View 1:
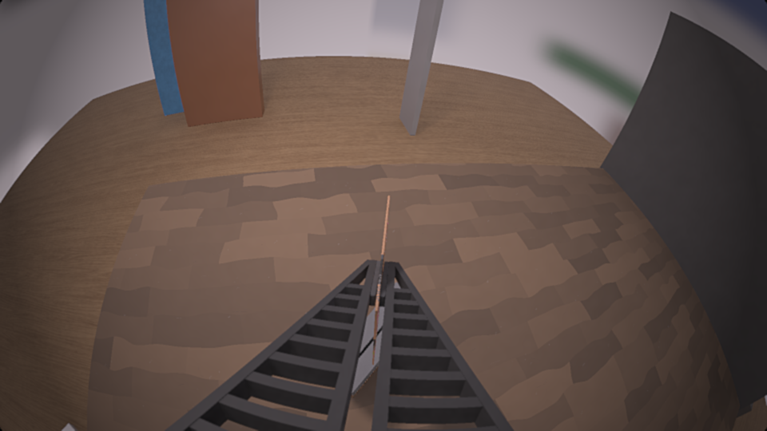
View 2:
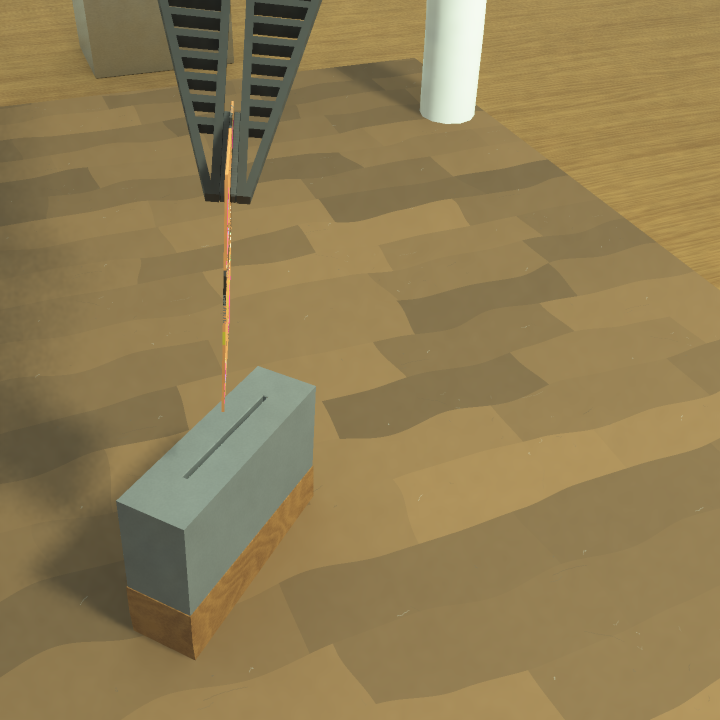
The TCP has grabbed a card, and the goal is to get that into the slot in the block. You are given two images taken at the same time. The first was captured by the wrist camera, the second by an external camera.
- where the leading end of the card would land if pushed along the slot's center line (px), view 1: (374,337)
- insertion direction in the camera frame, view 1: [-0.08, 0.65, 0.76]
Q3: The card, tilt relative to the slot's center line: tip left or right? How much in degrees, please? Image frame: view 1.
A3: right, 2°
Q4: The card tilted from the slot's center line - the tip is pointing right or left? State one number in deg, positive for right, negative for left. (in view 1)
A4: 2
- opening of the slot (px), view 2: (227,434)
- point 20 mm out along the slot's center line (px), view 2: (226,392)
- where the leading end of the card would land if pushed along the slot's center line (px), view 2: (227,433)
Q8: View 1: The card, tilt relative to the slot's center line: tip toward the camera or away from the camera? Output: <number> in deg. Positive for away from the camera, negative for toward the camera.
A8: -2
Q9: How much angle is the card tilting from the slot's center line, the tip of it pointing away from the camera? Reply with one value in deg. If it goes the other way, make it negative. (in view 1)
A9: -2
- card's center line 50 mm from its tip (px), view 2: (227,240)
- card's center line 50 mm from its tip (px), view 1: (380,289)
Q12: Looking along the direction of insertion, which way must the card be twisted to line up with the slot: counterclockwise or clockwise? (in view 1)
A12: clockwise
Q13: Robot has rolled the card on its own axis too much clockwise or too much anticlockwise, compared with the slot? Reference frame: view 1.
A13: anticlockwise
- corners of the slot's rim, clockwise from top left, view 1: (394,310), (396,311), (353,365), (350,363)
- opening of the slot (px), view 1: (374,337)
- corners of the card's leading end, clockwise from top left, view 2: (226,321), (229,321), (224,409), (221,409)
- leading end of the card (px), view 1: (377,324)
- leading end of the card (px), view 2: (225,362)
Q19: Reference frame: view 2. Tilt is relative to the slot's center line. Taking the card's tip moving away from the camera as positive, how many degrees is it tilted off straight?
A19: 2°
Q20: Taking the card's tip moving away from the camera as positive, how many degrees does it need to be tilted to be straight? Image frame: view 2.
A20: -2°
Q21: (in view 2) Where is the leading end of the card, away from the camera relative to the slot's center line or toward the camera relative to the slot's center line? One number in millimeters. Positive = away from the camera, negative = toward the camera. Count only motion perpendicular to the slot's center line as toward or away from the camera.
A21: 0.3
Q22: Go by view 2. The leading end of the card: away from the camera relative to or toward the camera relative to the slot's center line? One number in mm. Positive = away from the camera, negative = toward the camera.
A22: 0.3
